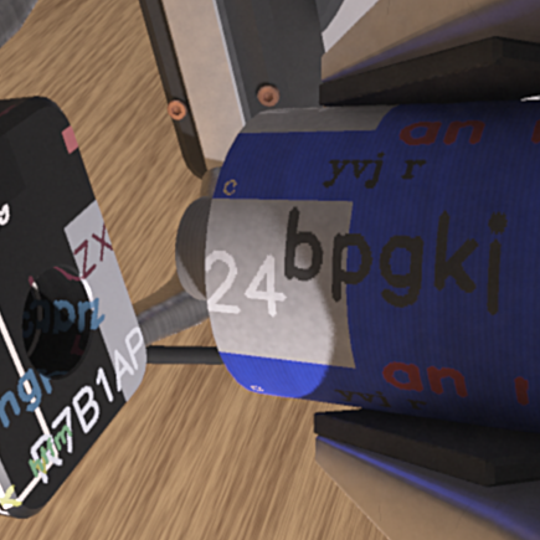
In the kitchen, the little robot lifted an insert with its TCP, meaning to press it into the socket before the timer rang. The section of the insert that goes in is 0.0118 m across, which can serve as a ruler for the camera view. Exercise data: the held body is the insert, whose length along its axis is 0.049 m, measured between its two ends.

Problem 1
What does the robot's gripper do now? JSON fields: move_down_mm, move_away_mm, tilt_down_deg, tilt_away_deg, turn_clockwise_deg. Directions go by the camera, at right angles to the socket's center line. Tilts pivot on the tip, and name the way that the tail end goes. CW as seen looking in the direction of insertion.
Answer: {"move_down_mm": 9.3, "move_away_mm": -2.3, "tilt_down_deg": -2, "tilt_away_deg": 0, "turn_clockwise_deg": 0}
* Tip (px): [200, 247]
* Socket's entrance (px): [60, 321]
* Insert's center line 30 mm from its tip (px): [471, 262]
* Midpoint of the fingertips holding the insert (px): [370, 259]
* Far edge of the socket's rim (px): [93, 321]
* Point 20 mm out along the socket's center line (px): [203, 331]
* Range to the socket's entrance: 11.1 cm
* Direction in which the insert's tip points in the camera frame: [-0.85, -0.05, 0.53]
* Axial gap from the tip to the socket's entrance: 18.0 mm
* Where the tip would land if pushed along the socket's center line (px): [74, 246]
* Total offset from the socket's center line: 9.6 mm
